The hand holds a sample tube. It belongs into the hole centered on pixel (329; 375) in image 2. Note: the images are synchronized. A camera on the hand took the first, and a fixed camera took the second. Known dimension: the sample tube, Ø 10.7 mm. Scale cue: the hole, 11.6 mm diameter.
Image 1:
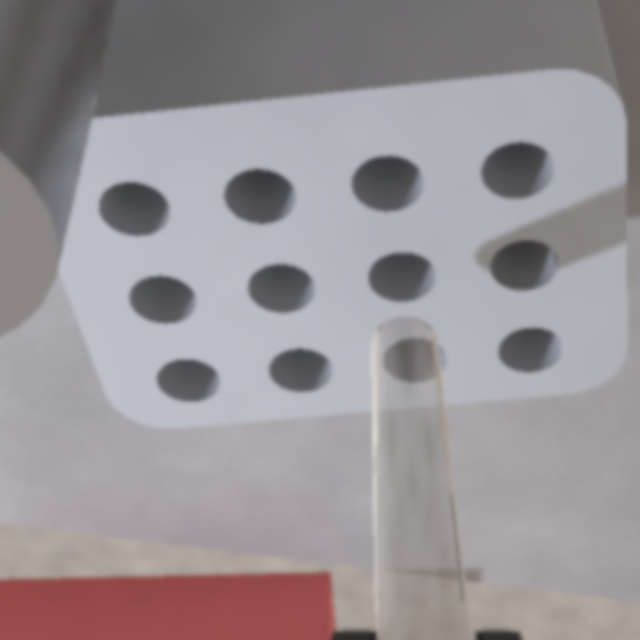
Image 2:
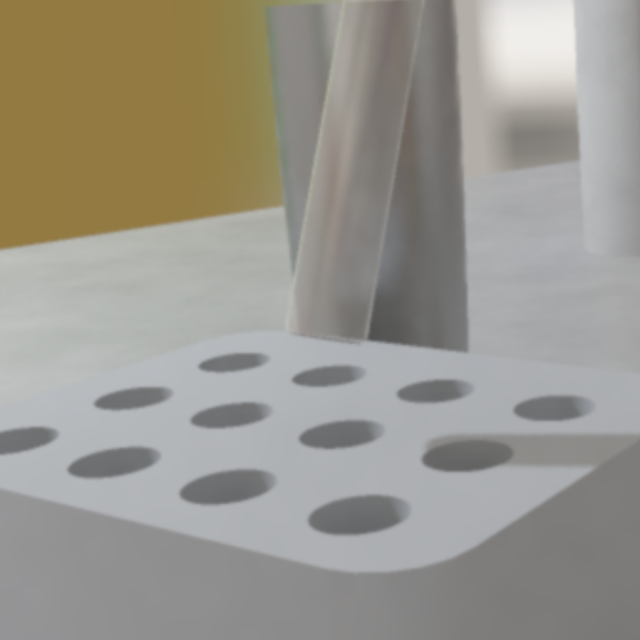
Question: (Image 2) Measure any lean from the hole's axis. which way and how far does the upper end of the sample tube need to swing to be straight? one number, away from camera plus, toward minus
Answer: -12.1°
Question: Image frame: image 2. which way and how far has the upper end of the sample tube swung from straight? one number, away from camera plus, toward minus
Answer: +12.1°
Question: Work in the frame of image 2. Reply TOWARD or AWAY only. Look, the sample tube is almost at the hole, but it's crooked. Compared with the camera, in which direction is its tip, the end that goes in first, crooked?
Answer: TOWARD
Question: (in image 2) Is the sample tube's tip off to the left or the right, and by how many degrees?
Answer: The left, 14.2°
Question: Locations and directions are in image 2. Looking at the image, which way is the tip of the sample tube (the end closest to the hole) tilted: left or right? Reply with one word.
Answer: left
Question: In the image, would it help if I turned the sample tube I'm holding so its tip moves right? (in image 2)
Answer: Yes
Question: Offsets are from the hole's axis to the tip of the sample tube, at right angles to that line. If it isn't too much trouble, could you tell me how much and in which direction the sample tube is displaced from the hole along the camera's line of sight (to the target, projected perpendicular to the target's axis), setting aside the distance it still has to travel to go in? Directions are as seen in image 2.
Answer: 30.3 mm toward the camera
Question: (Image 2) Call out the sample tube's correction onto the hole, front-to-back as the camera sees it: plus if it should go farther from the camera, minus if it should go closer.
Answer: +30.3 mm
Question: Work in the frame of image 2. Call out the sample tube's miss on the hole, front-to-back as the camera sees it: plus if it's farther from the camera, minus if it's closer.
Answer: -30.3 mm
